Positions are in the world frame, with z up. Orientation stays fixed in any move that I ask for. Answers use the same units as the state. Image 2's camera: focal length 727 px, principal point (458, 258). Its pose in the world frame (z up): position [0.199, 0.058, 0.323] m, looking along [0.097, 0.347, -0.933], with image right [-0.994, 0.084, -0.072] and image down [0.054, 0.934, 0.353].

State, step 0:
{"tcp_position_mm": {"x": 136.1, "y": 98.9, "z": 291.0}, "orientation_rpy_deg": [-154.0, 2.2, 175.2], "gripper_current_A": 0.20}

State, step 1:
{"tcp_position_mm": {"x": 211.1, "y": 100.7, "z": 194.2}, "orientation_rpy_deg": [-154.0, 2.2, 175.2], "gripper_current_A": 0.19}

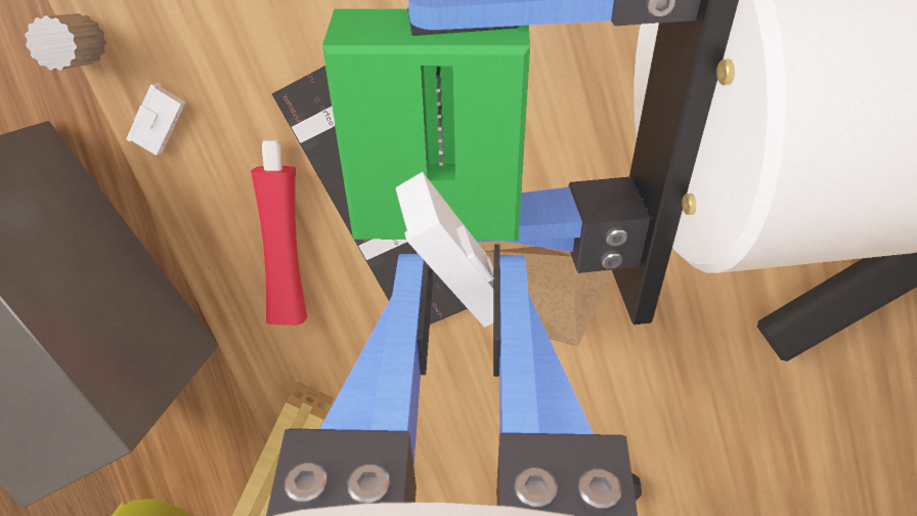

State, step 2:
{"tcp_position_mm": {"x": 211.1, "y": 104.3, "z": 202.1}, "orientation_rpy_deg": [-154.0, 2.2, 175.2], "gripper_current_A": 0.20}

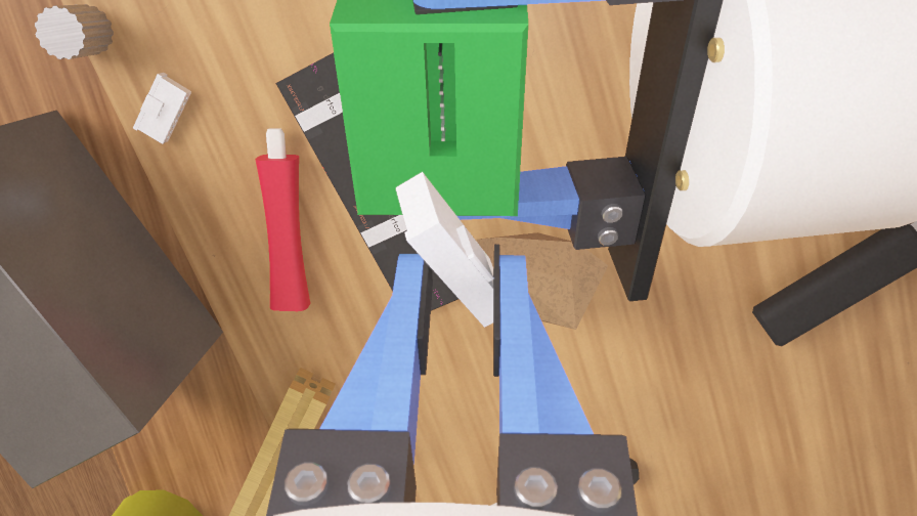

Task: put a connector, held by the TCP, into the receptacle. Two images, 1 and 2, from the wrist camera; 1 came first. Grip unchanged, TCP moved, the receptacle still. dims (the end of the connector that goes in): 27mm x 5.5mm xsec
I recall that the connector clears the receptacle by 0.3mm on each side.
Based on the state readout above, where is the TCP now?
{"x": 211.1, "y": 104.3, "z": 202.1}
